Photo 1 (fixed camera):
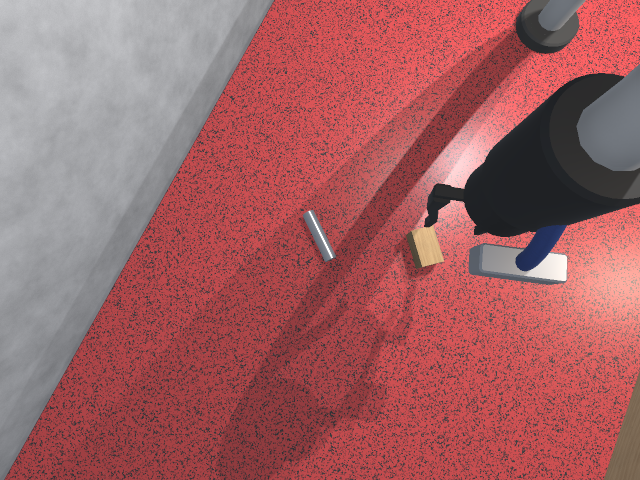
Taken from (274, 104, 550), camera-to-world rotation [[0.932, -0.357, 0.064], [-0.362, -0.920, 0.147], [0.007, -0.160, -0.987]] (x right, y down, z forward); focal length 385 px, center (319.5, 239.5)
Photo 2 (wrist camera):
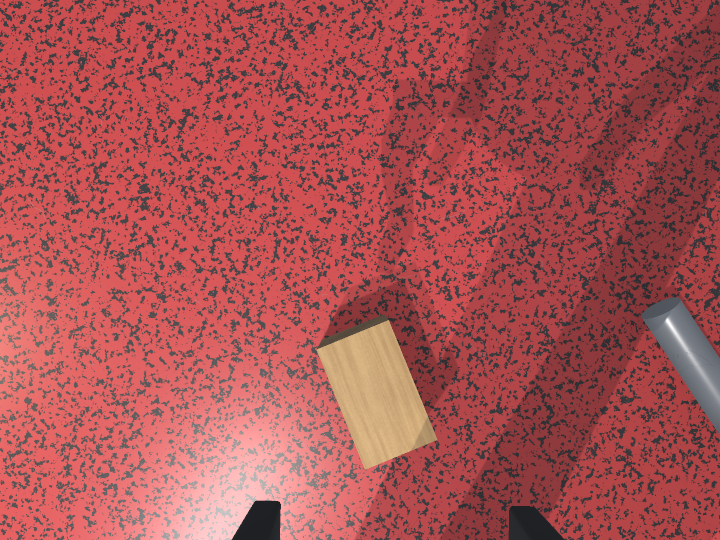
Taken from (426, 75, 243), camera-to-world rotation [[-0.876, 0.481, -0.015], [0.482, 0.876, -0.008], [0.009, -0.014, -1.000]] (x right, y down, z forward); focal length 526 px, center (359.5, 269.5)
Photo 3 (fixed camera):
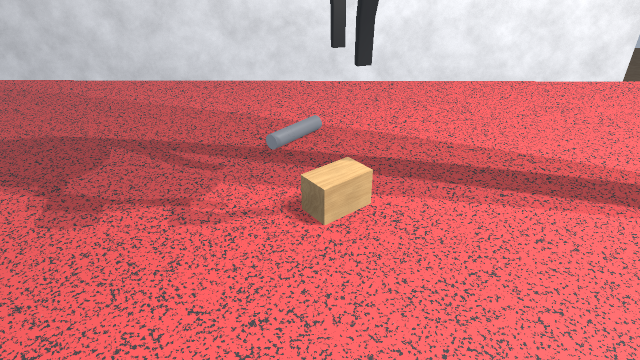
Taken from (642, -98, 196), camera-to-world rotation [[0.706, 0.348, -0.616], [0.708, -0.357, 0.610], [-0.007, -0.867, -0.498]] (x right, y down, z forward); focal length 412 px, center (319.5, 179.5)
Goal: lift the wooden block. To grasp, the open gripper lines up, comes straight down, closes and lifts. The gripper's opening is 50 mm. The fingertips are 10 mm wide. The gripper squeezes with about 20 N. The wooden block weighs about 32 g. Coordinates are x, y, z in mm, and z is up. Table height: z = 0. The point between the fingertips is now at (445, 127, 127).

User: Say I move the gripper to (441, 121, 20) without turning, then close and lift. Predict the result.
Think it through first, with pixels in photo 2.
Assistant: Open fingertips: (318, 388) and (436, 390)
Their height above the table: 20 mm
Way in: clear.
The fingers overlap it by 13 mm from their tips.
Width at the pads: 37 mm
Once gripped, the pads press on it about 20° from head-on.
Weight: about 32 g
Center of mass: (375, 386), 1 mm horizontally from the middle of where it's gripped
The pads can hold that.
Answer: It's held firmly, and lifts cleanly.
